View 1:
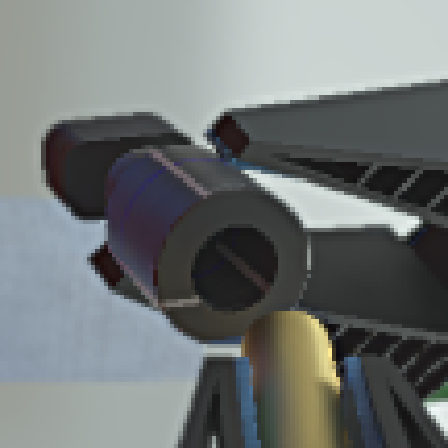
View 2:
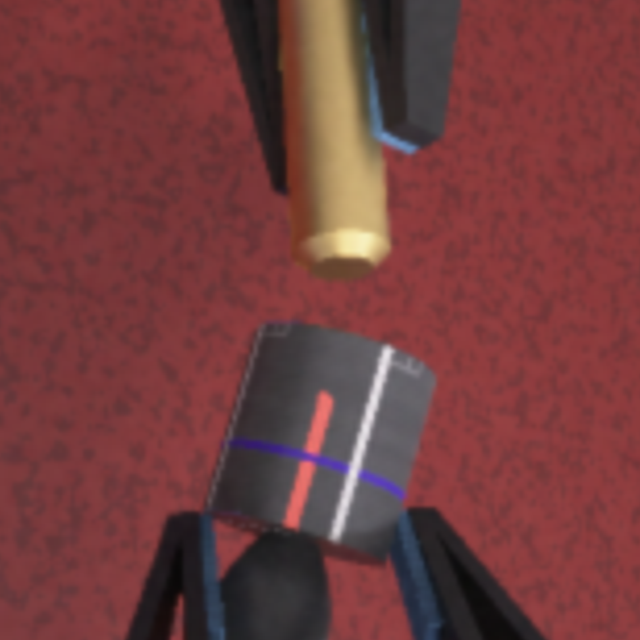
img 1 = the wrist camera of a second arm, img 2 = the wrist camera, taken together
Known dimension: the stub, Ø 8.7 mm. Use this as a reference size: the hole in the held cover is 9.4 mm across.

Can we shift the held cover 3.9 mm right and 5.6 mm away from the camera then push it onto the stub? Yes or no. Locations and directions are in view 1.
No. Swing the held cover's back end 19 degrees right and 6 degrees toward the camera, pivoting on its leading end. Then make that move, and slide it straight on.
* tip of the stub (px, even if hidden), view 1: (283, 339)
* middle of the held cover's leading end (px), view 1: (235, 269)
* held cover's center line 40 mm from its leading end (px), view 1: (119, 165)
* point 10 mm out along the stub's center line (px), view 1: (275, 289)
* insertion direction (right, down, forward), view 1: [0.00, 0.46, -0.89]
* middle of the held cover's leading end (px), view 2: (345, 354)
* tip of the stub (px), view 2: (341, 268)
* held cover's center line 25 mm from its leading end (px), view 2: (269, 619)
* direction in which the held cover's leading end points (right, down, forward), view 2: [0.29, -0.94, 0.17]
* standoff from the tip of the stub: 5.5 mm
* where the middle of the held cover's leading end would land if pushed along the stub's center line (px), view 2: (341, 298)
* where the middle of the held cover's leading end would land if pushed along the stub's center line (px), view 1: (238, 296)
